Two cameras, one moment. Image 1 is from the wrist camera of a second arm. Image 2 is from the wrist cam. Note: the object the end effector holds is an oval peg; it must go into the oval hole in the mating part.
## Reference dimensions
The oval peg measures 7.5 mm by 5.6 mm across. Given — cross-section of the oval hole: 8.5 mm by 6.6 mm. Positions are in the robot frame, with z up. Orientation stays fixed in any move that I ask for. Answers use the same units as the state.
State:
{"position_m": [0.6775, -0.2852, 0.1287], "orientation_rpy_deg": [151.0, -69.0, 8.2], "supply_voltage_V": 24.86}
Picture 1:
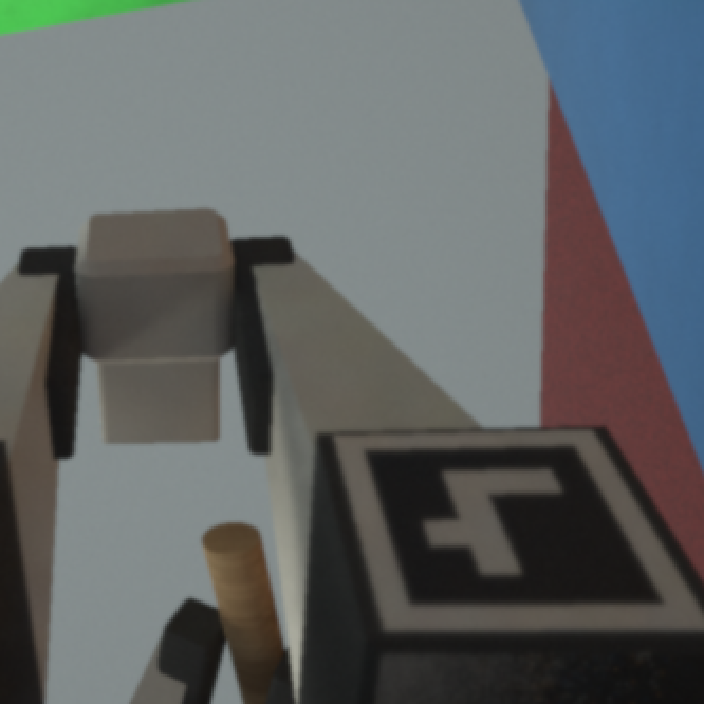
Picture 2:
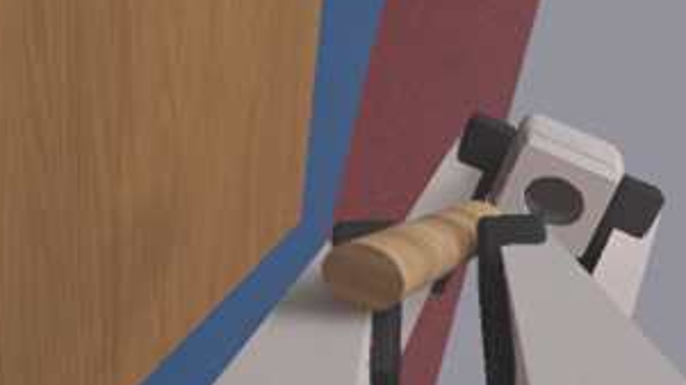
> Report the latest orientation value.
[151.0, -69.0, 8.2]

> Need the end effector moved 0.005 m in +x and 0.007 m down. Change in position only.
[0.0050, 0.0000, -0.0070]
